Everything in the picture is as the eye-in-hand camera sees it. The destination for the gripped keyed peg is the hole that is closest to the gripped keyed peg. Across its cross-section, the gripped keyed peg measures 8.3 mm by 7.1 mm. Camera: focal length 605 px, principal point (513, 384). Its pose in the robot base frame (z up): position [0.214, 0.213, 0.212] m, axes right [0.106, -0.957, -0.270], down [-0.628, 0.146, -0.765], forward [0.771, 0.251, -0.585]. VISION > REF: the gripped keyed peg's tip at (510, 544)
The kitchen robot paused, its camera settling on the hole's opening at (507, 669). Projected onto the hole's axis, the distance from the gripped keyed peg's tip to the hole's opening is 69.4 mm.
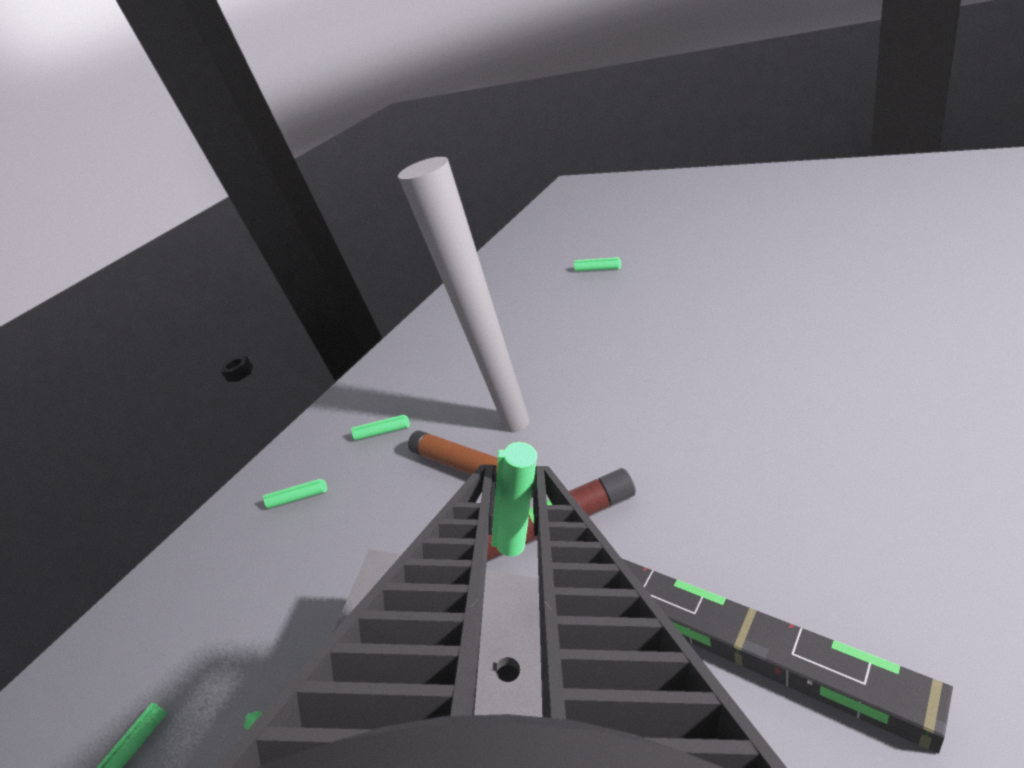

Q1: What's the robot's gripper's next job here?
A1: Tilt the gripped keyed peg's tail end 3 degrees left, pivoting on its leading end. Roll it 9 degrees clockwise, as seen from its tail end. Then slide it straight in.
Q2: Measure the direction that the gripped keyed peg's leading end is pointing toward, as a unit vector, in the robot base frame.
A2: [0.02, 0.34, -0.94]
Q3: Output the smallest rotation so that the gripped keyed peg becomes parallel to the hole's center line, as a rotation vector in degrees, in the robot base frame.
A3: [-3, 0, 0]
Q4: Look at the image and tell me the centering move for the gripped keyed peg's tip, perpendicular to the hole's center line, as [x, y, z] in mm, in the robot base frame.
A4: [0.2, 0.0, 0.0]
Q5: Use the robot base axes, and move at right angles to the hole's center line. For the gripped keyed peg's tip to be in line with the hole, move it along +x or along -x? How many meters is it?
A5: 0.000 m
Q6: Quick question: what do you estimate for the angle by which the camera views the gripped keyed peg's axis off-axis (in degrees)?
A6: 34
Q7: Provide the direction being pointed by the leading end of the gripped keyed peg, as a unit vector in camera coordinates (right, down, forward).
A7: [-0.07, 0.75, 0.65]
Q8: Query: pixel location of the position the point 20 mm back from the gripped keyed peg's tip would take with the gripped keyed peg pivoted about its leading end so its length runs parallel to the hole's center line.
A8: (511, 493)
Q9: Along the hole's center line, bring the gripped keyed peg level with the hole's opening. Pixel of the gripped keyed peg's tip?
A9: (507, 669)
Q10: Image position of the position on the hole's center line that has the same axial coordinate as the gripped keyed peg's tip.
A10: (510, 544)
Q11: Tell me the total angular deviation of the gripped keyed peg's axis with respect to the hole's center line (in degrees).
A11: 3
